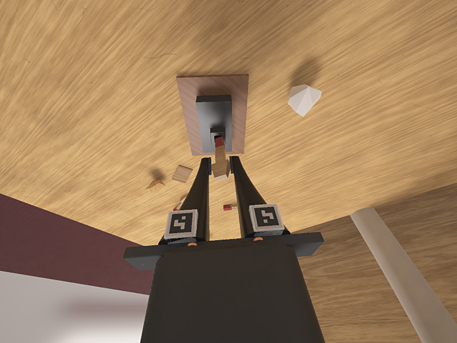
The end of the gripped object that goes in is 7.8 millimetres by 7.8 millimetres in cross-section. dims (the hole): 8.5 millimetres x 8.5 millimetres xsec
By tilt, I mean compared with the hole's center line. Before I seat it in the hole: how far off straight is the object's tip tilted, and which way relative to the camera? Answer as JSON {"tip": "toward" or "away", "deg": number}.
{"tip": "away", "deg": 2.3}

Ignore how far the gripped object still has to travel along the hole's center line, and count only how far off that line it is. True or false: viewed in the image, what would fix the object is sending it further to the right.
False

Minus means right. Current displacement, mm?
-1.6 mm

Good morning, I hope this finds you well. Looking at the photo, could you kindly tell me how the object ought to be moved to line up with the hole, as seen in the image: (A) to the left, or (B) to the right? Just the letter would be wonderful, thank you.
A
